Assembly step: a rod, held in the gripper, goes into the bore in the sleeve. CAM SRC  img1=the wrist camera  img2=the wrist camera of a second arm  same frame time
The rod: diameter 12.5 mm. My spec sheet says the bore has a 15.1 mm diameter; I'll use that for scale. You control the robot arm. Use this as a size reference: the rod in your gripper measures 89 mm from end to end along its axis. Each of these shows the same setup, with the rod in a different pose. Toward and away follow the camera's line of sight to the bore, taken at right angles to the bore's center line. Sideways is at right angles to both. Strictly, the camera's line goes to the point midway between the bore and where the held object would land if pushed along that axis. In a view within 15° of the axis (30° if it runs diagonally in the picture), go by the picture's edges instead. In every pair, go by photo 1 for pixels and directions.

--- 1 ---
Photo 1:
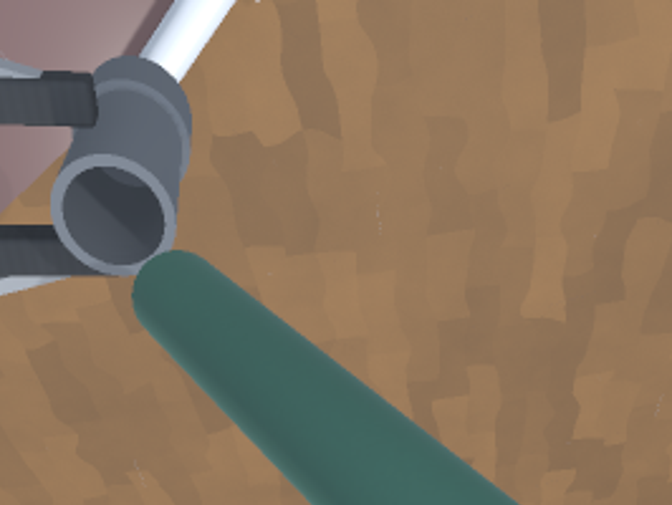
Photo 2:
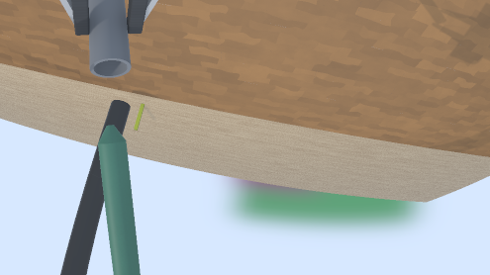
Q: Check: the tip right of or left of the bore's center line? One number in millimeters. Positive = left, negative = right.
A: -7.8
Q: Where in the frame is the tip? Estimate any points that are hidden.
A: [161, 282]

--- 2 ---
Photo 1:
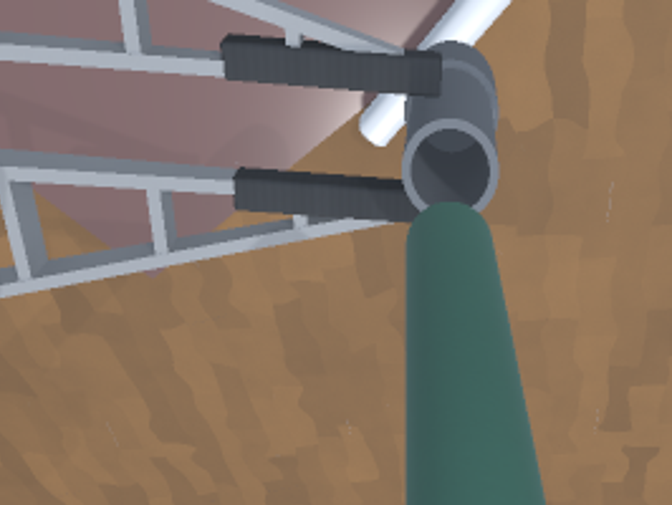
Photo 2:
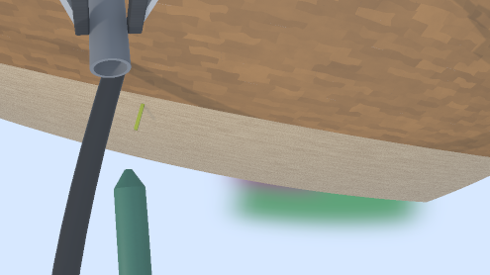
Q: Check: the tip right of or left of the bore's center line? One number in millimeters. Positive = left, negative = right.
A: 0.0
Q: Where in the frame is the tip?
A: [447, 229]

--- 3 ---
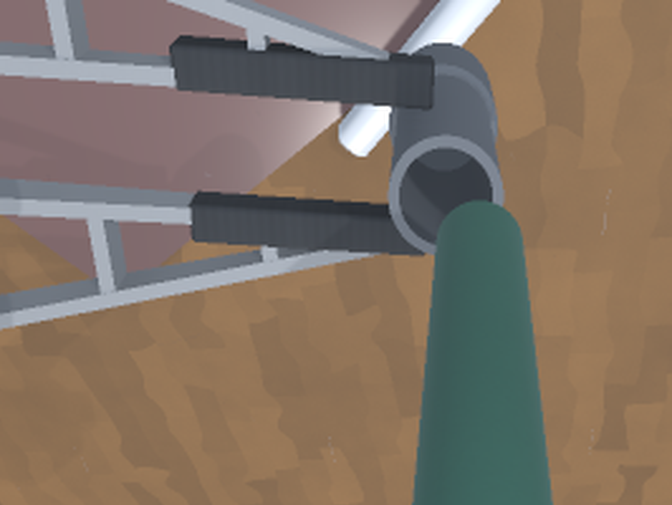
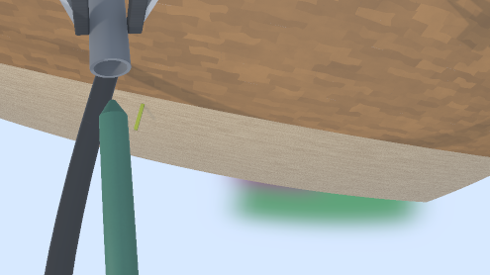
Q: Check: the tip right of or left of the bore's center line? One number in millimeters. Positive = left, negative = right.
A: -4.8
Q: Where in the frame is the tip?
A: [479, 228]
